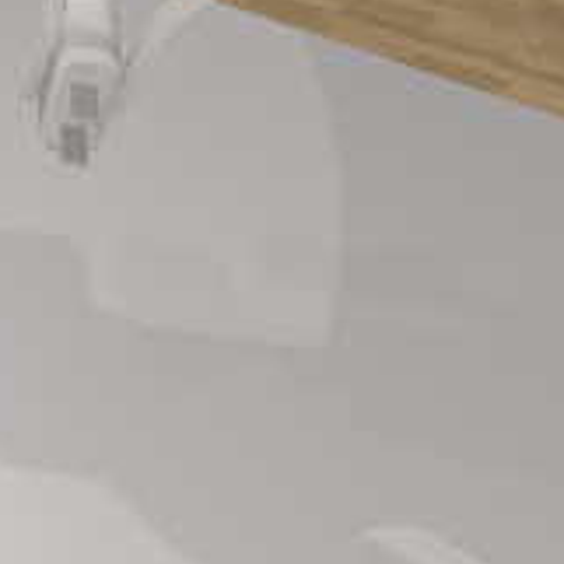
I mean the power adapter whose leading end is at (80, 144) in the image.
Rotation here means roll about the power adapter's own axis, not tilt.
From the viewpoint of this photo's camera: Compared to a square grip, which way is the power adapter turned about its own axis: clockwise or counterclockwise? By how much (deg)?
counterclockwise, 7 degrees
